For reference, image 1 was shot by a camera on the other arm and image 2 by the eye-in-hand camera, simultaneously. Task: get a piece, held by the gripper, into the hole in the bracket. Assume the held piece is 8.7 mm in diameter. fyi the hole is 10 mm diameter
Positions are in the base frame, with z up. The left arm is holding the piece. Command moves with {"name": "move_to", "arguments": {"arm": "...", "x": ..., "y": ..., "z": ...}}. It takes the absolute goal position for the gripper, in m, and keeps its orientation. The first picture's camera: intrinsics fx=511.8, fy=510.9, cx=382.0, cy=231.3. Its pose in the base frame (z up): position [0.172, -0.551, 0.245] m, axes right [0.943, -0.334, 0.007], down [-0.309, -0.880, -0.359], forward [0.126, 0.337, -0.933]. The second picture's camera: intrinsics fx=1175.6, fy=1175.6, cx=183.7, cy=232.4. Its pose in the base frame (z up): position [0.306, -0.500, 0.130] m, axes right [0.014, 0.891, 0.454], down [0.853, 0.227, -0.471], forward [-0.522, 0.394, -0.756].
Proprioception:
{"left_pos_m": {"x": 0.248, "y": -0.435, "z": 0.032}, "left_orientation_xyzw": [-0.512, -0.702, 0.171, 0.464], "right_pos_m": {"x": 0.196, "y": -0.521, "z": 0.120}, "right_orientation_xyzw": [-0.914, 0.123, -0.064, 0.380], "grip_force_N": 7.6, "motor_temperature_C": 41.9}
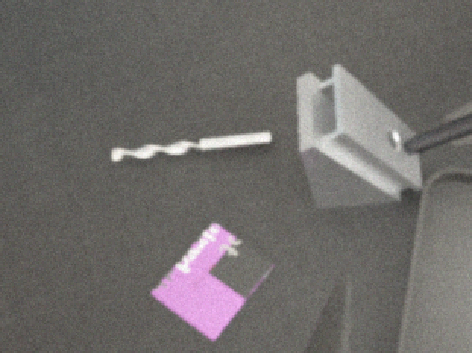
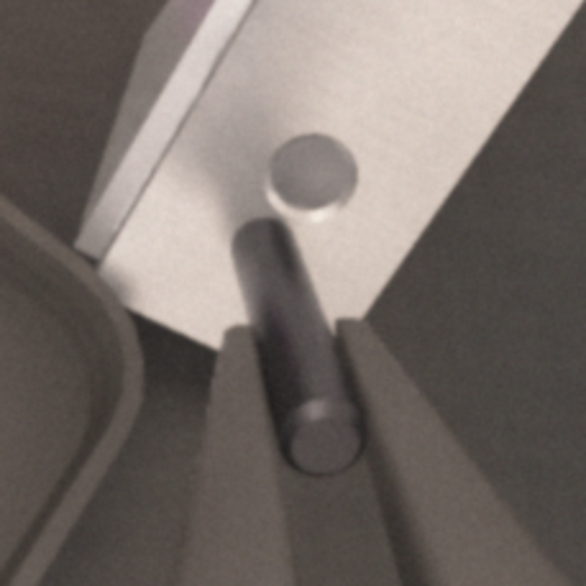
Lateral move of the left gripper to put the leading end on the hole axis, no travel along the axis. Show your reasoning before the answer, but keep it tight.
Now at {"x": 0.248, "y": -0.435, "z": 0.032}
Move by {"x": -0.005, "y": 0.002, "z": 0.009}
x: 0.248 - 0.005 = 0.243
y: -0.435 + 0.002 = -0.433
z: 0.032 + 0.009 = 0.041
So: {"name": "move_to", "arguments": {"arm": "left", "x": 0.243, "y": -0.433, "z": 0.041}}
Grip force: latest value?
7.6 N
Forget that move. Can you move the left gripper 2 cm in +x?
{"name": "move_to", "arguments": {"arm": "left", "x": 0.268, "y": -0.435, "z": 0.032}}
